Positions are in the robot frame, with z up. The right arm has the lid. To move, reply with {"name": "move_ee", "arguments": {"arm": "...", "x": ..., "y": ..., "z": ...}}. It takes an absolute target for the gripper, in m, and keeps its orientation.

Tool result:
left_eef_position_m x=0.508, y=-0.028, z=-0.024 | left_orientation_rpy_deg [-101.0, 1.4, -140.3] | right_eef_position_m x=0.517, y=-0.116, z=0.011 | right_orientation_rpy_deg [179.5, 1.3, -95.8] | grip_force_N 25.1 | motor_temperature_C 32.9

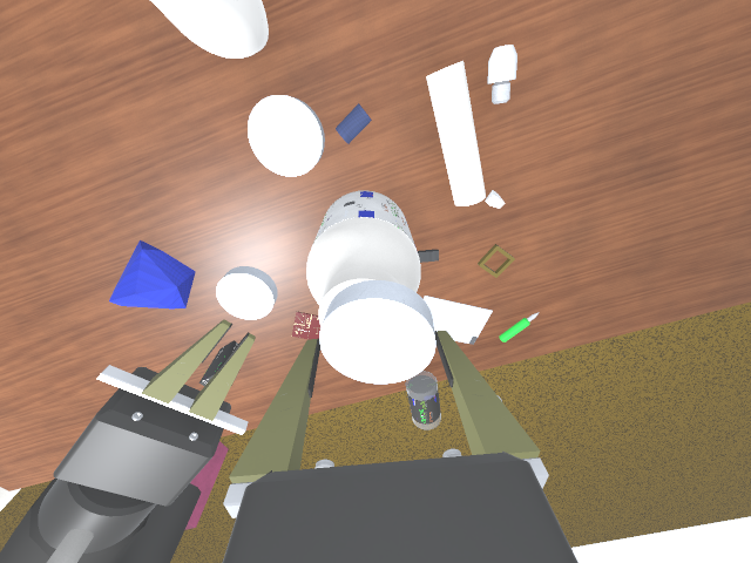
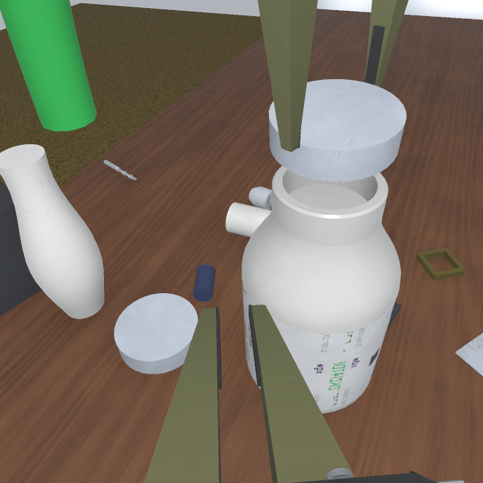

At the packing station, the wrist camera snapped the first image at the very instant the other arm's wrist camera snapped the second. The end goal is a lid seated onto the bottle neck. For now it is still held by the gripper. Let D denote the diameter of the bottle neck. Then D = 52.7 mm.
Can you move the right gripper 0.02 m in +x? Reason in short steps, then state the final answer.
Now at x=0.517, y=-0.116, z=0.011
Move by x=0.020, y=0.000, z=0.000
x: 0.517 + 0.020 = 0.537
y: -0.116 + 0.000 = -0.116
z: 0.011 + 0.000 = 0.011
Final answer: {"name": "move_ee", "arguments": {"arm": "right", "x": 0.537, "y": -0.116, "z": 0.011}}
